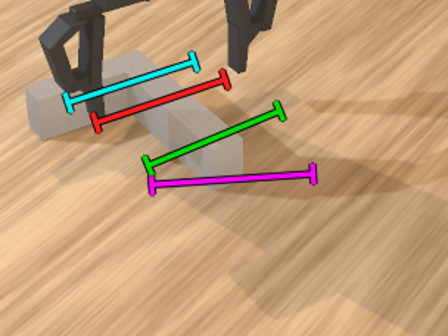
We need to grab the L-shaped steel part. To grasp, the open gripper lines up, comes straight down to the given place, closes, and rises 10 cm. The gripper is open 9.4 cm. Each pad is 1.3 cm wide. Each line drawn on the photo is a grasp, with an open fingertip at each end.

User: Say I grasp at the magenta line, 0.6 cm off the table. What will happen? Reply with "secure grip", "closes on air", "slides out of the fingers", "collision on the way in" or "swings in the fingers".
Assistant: slides out of the fingers
